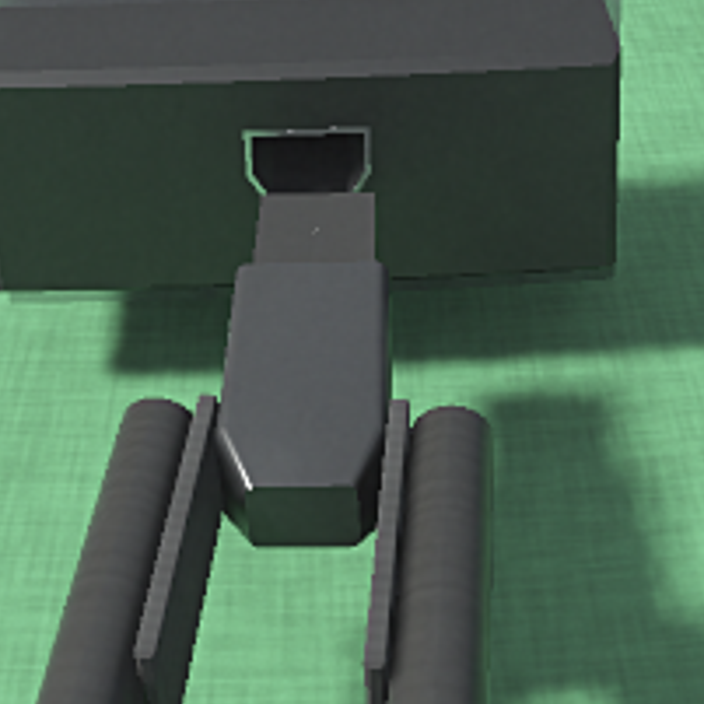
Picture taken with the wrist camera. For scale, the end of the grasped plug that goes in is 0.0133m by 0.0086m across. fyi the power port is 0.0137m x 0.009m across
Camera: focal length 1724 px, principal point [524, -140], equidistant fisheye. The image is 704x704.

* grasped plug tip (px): [320, 223]
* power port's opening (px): [308, 166]
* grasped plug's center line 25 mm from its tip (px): [312, 348]
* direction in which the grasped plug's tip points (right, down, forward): [-0.07, -0.35, 0.94]
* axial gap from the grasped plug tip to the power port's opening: 7.4 mm
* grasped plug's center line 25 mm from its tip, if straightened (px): [321, 347]
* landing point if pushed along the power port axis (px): [320, 191]
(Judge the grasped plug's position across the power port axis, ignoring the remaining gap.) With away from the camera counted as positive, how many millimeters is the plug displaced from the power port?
3.5 mm
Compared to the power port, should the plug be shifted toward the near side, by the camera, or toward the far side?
Toward the near side, 3.5 mm.
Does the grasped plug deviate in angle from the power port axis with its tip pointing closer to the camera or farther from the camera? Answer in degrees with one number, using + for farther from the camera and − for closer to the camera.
0
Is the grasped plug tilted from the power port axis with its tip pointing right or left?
right
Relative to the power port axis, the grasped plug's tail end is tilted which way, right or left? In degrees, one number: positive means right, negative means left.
-2
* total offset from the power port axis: 3.8 mm
